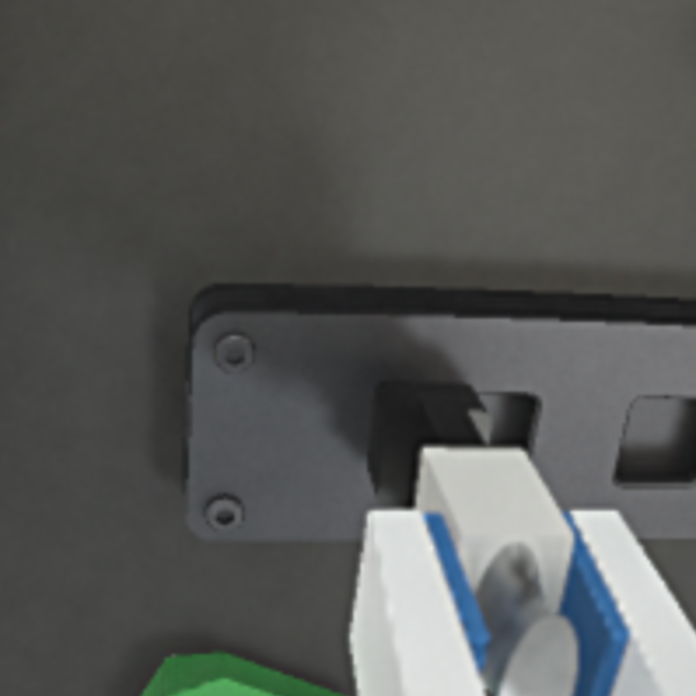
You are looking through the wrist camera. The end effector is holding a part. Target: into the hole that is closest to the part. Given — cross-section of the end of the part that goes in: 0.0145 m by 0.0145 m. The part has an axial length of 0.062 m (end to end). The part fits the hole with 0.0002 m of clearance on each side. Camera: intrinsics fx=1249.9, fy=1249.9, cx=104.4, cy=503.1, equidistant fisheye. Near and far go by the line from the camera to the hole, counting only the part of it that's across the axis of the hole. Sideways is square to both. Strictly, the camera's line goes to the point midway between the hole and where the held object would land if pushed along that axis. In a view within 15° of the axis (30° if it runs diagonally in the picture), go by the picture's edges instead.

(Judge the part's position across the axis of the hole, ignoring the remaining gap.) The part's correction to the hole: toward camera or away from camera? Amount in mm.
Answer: Away from camera, 7.2 mm.

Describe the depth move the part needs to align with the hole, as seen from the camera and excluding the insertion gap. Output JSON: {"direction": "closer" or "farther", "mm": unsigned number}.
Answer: {"direction": "farther", "mm": 7.2}

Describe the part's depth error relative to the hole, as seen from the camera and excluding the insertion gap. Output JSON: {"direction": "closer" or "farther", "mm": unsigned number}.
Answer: {"direction": "closer", "mm": 7.2}

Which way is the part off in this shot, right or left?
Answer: It's off to the left.

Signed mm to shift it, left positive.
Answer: -7.5 mm

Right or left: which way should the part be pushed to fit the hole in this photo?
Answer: It should be pushed to the right.

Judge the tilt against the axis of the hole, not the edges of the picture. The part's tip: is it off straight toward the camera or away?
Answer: Away, by 5.6°.
